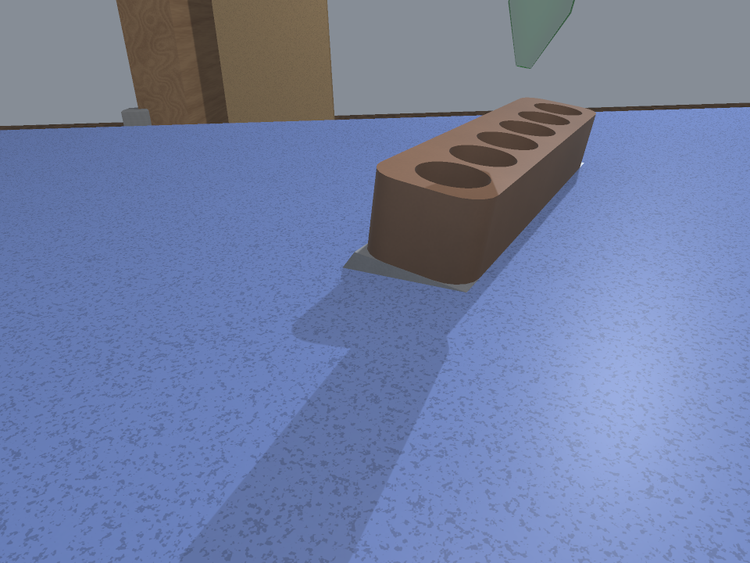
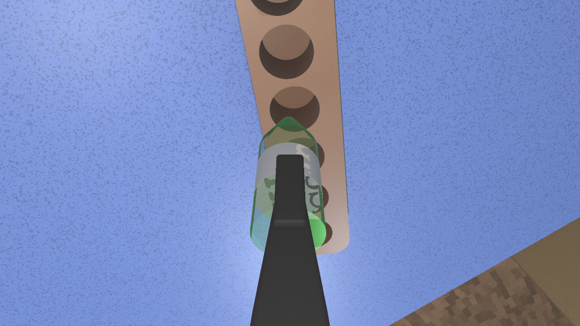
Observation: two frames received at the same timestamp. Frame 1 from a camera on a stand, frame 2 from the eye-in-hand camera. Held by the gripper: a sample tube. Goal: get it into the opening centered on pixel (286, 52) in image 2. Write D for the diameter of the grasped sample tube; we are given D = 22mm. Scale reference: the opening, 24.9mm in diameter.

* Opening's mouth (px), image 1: [483, 155]
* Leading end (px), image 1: [523, 67]
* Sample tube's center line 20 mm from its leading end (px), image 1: [539, 6]
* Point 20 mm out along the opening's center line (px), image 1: [494, 99]
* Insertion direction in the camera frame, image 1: [-0.11, 0.86, 0.49]
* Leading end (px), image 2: [288, 122]
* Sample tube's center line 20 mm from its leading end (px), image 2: [288, 150]
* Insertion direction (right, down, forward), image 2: [-0.01, -0.56, 0.83]
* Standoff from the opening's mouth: 29.2 mm
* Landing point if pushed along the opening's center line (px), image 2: [287, 93]
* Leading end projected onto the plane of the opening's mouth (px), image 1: [505, 146]
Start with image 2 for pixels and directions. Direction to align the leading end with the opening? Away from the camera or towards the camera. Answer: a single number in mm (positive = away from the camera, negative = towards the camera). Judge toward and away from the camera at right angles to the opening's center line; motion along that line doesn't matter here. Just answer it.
-19.7
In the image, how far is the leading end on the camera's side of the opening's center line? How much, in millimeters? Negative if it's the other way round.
-19.7
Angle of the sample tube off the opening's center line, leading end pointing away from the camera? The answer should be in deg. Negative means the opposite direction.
-4.1
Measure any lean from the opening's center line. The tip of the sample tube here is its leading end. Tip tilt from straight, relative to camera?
4.1° toward the camera.
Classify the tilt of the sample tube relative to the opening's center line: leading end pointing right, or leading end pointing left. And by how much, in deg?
Right, 0.9 degrees
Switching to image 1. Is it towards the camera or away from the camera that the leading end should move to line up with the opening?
Towards
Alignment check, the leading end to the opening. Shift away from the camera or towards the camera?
Towards
